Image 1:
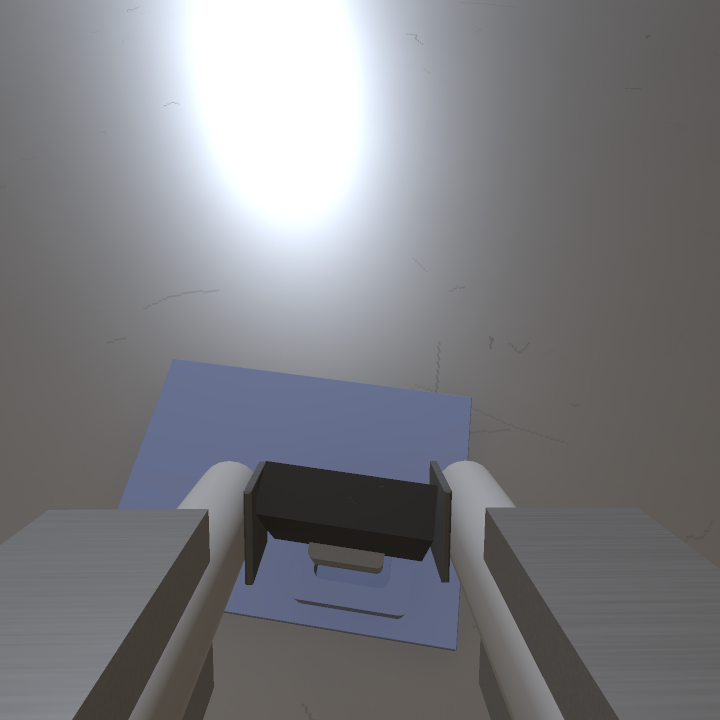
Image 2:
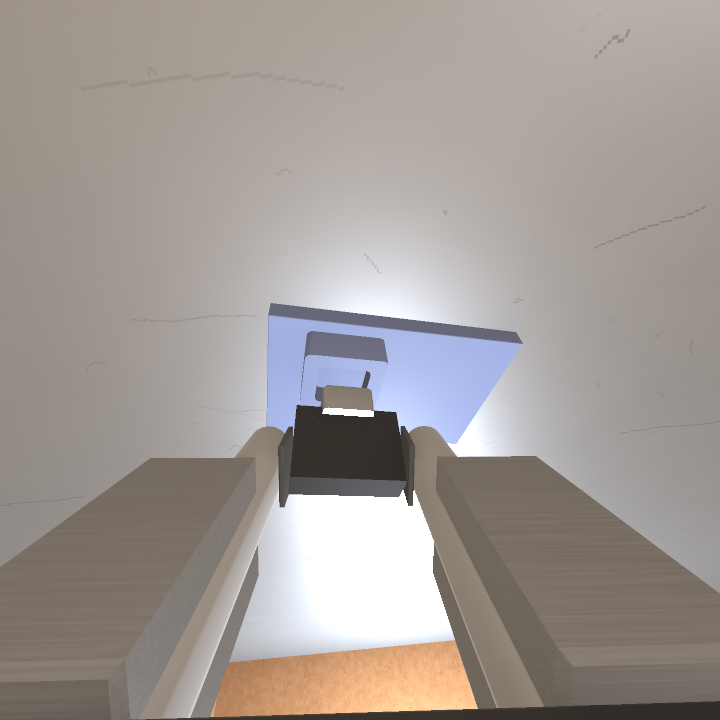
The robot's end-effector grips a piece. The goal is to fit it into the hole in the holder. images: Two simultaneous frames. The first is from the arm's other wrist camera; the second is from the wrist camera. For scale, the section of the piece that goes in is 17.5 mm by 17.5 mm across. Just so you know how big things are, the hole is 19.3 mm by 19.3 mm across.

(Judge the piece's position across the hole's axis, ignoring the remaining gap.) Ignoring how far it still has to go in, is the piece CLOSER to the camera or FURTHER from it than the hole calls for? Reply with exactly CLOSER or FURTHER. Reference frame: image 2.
FURTHER
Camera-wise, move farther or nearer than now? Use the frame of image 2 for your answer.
Nearer
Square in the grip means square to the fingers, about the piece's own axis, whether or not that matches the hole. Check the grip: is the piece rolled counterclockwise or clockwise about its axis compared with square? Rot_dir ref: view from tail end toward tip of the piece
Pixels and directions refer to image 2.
clockwise
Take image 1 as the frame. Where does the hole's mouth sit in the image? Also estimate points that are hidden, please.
(355,544)
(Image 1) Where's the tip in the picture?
(352,533)
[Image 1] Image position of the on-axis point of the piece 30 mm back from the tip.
(347,504)
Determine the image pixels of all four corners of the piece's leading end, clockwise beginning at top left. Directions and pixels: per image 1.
(325,495), (388,505), (380,573), (313,562)
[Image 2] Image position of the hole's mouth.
(342,386)
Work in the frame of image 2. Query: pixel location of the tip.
(344,401)
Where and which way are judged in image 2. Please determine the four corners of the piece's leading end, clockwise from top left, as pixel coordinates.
(325,384), (370,388), (362,416), (319,413)
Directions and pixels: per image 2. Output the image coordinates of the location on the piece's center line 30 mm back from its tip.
(347,475)
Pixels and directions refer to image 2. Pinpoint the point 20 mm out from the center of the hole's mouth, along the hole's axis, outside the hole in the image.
(343,430)
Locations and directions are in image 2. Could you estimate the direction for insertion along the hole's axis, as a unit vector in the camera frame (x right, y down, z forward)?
[-0.06, -0.69, 0.72]
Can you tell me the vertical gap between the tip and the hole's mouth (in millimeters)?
6 mm
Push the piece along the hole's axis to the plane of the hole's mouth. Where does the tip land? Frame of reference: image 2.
(344,389)
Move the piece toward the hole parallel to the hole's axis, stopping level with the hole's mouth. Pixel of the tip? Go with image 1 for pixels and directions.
(352,537)
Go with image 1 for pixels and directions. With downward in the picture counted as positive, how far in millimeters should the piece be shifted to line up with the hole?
+2 mm
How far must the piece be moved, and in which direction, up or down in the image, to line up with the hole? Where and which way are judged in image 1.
2 mm down
